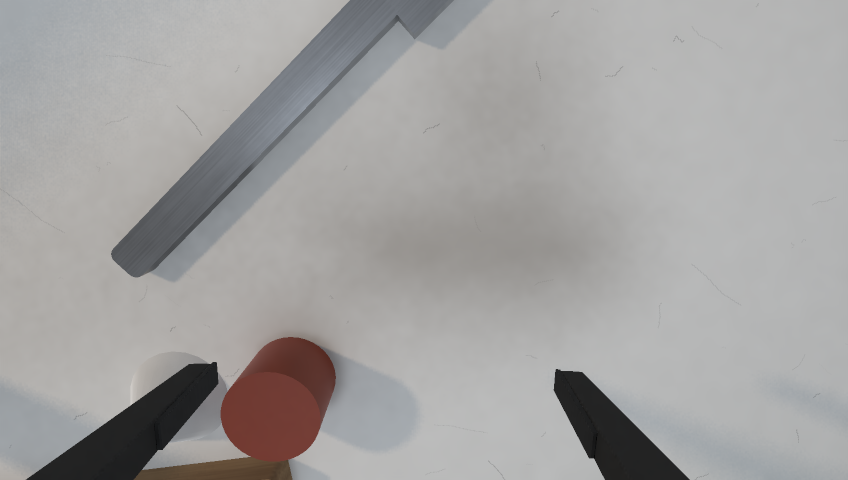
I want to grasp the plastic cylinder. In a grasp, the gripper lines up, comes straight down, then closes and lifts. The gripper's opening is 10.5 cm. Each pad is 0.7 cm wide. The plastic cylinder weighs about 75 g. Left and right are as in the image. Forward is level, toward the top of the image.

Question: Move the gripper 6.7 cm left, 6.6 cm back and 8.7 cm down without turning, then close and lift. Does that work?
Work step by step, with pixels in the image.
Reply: Open fingertips: (172, 407) and (373, 411)
Their height above the table: 3.4 cm
Way in: clear.
The fingers overlap it by 0.8 cm from their tips.
Width at the pads: 4.9 cm
Once gripped, the pads press on it head-on.
Weight: about 75 g
Center of mass: (282, 395), 0.1 cm horizontally from the middle of where it's gripped
The pads can hold that.
Answer: Yes

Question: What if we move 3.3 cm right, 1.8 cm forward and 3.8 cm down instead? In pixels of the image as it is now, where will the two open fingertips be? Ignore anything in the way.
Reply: (343, 281) and (616, 287)
